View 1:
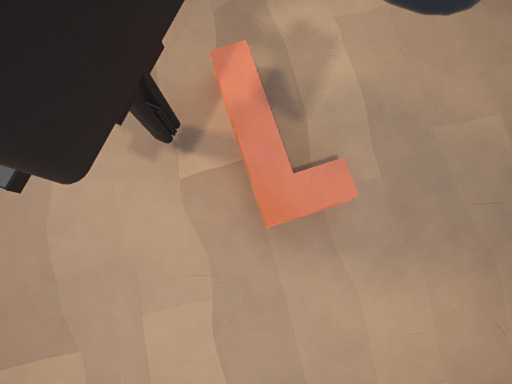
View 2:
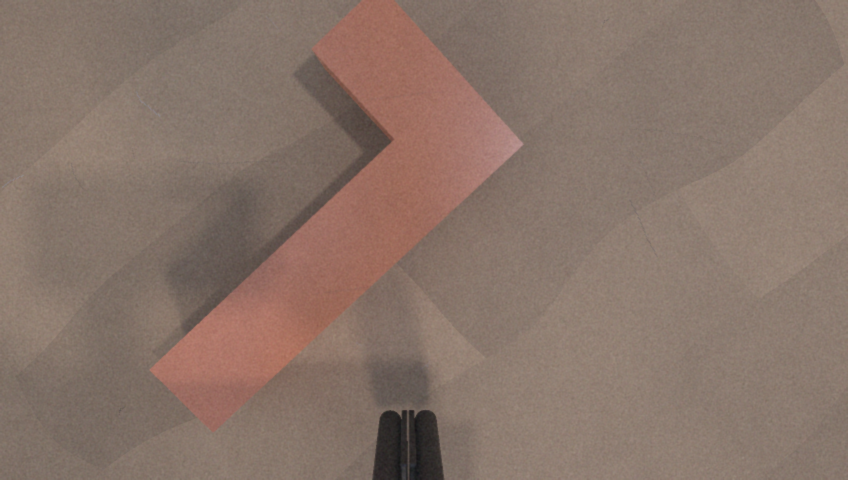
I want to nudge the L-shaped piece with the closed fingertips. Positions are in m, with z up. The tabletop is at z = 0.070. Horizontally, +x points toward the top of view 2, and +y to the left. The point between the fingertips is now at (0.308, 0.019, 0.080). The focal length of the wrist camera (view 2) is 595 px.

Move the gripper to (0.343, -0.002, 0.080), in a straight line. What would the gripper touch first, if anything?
Nothing

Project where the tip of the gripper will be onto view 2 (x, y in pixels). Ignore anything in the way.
(485, 302)

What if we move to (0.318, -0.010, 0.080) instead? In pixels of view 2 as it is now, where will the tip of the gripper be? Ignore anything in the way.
(513, 394)

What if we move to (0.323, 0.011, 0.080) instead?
(434, 375)
